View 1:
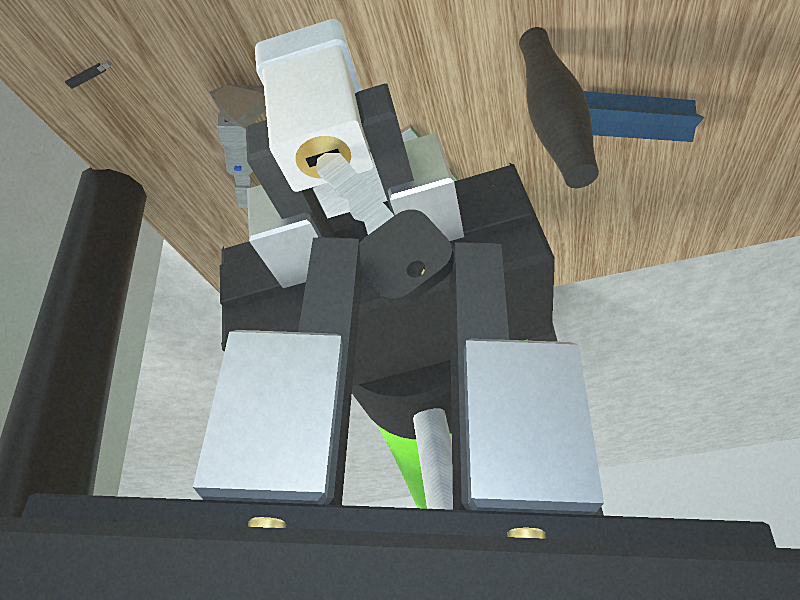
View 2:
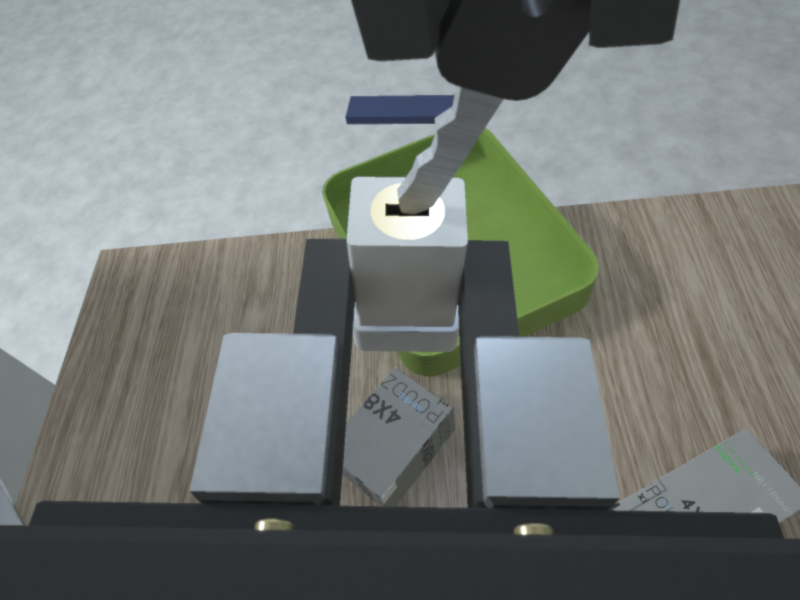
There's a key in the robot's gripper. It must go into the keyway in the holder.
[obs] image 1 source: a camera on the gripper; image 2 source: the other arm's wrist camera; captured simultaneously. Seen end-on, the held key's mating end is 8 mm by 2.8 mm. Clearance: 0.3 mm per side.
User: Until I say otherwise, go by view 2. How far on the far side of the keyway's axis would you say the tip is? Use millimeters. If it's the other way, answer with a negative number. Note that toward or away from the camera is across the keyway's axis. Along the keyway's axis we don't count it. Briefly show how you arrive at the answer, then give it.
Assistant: View 2: tip at (407, 207), keyway at (407, 210)
View 1: tip at (323, 159), keyway at (323, 157)
Let g be the gap along the axis, d the offset away from view 2's camera, and s the offset to the right in view 2
s ≈ -0.1 mm
In view 2 it looks 0.5 mm out along the axis: 0.66 g + 0.75 d = 0.5
In view 1 it looks 0.4 mm out along the axis: 0.68 g - 0.72 d - 0.15 s = 0.4
Solving: g = 0.7 mm, d = 0.1 mm
Answer: 0.1

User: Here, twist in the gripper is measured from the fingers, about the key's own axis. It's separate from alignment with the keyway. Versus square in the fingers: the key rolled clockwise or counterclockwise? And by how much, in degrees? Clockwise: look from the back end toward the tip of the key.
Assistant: 21° counterclockwise

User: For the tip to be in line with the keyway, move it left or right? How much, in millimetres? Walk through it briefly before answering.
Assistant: Tip at (407, 207), keyway at (407, 210)
Gap along the axis ≈ 0.6 mm
Pushed straight in, it lands at (406, 209)
Its miss has a component of 0.5 px left
Scale that way ≈ 5.23 px/mm
Offset = 0.5 / 5.23 = 0.1 mm
Answer: 0.1 mm right
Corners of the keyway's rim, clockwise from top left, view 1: (305, 158), (337, 148), (341, 157), (309, 167)
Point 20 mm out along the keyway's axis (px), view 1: (333, 217)
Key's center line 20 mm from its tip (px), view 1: (362, 206)
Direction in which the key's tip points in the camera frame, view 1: [-0.52, -0.67, 0.52]
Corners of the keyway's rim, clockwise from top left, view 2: (385, 203), (429, 203), (430, 217), (384, 216)
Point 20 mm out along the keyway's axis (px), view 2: (408, 127)
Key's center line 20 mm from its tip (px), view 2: (452, 130)
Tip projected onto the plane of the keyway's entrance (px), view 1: (323, 157)

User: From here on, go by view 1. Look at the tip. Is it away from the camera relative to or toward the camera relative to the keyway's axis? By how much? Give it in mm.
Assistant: 0.1 mm toward

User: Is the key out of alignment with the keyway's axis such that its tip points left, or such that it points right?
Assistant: Left

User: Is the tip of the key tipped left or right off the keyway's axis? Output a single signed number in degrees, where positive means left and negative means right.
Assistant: 21
